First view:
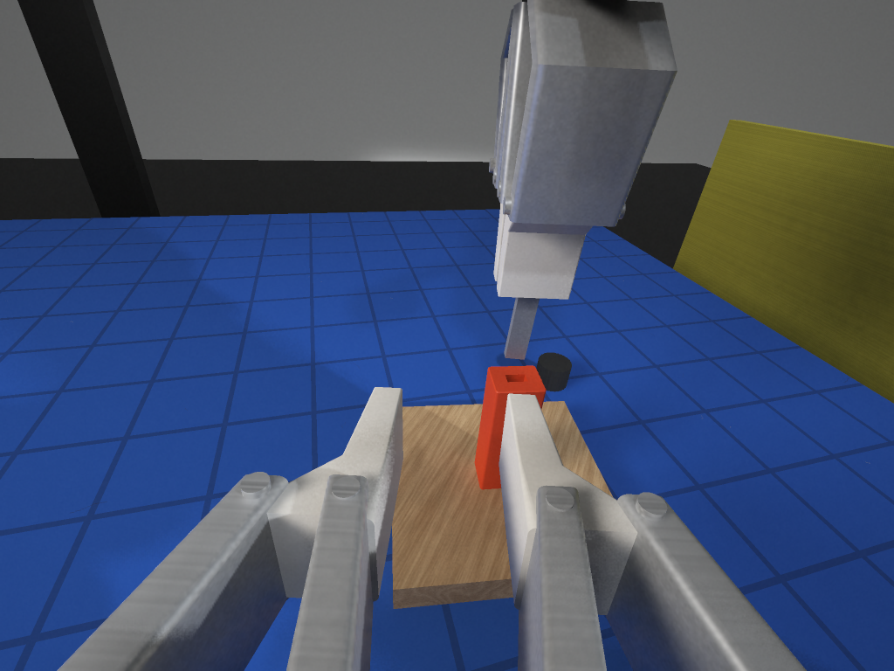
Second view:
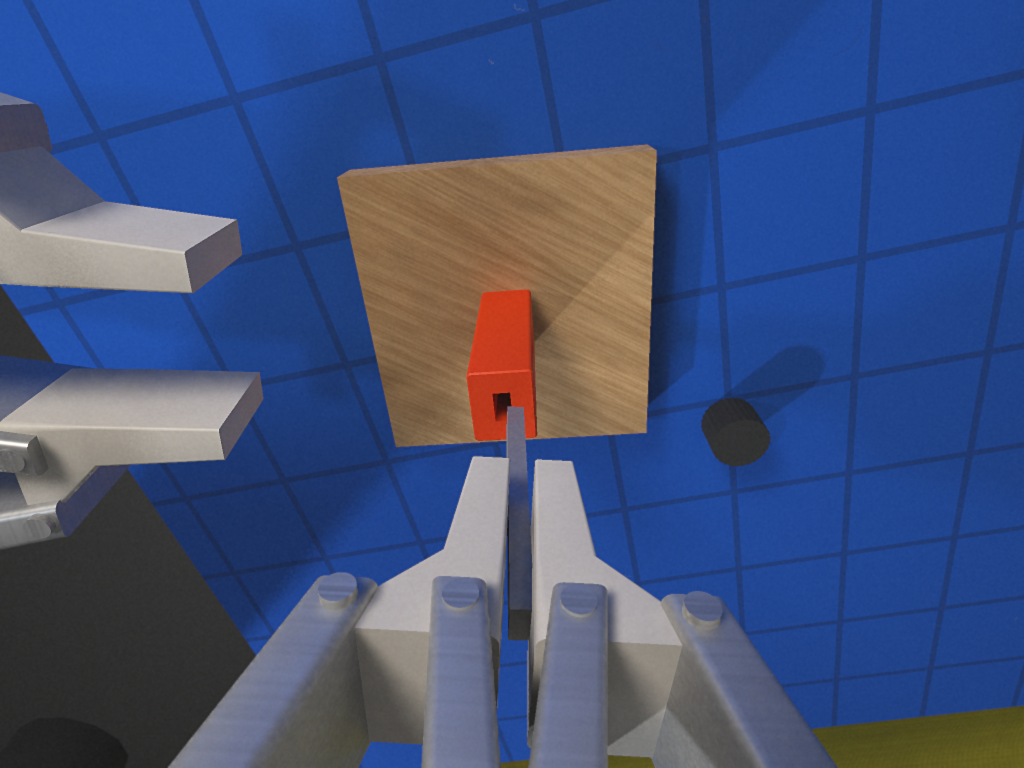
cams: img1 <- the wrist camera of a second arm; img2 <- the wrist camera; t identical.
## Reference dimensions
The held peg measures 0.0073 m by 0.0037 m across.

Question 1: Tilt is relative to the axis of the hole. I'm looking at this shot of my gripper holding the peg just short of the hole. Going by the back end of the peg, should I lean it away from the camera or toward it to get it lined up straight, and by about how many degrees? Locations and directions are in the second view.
Toward the camera, 3°
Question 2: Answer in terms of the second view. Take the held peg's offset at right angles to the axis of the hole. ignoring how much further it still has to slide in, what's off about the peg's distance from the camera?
it's too close
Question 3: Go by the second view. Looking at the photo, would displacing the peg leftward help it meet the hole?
Yes
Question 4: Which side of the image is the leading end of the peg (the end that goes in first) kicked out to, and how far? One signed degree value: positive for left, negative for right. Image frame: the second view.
2°
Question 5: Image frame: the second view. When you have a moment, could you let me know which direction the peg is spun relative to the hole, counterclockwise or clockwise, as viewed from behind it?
Clockwise
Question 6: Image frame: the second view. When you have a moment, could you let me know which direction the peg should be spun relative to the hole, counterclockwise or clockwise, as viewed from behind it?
Counterclockwise
